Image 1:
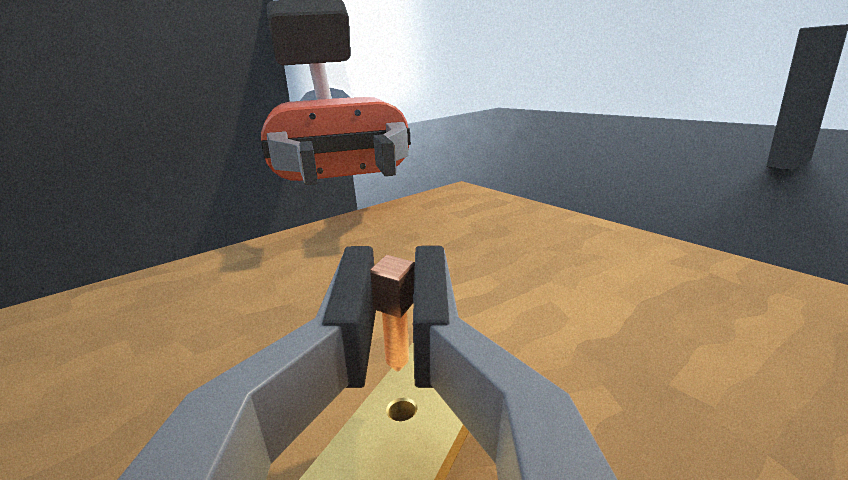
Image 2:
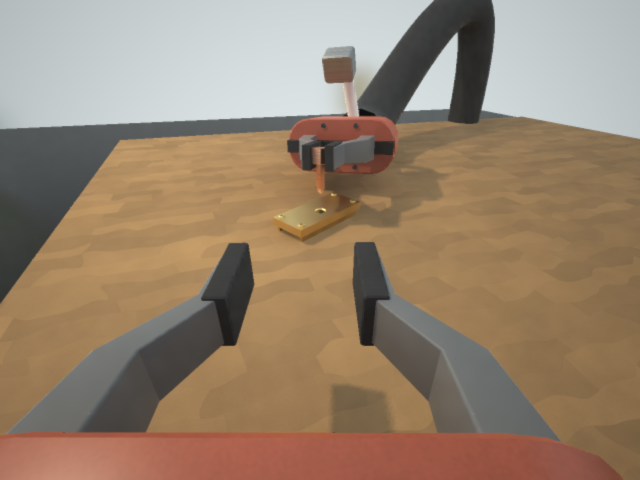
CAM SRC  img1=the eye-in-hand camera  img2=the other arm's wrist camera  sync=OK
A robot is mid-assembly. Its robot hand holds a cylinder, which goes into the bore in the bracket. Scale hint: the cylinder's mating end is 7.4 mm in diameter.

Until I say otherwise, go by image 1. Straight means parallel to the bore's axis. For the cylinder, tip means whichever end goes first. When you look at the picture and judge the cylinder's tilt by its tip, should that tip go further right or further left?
The tip should go further right.
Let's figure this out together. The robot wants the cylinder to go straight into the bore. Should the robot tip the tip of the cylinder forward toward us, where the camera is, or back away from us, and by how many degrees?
Forward toward us, 7 degrees.
